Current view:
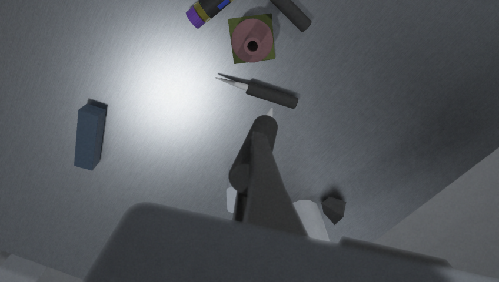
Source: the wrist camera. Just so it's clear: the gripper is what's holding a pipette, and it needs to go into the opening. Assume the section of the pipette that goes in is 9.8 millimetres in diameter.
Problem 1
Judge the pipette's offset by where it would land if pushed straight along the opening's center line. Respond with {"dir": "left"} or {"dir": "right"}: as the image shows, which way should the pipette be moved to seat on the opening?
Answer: {"dir": "left"}
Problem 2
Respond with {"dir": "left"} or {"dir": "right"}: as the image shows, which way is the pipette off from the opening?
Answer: {"dir": "right"}
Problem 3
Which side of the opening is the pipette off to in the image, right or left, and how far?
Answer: Right, 16 mm
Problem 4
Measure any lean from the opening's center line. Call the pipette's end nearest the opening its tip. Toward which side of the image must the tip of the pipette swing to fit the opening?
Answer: Left
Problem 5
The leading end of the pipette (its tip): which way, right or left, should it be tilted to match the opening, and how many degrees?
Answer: Left, 9°
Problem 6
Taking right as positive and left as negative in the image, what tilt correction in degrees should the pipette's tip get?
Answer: -9°
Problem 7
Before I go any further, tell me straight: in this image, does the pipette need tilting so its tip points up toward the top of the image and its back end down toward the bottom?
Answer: Yes
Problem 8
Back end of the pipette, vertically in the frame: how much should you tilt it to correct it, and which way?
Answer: 3°, down
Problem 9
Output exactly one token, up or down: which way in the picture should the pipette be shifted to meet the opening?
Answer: up
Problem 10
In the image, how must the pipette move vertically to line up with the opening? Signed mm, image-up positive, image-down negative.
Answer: +40 mm
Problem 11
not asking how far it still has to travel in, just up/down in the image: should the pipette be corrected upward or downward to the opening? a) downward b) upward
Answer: b
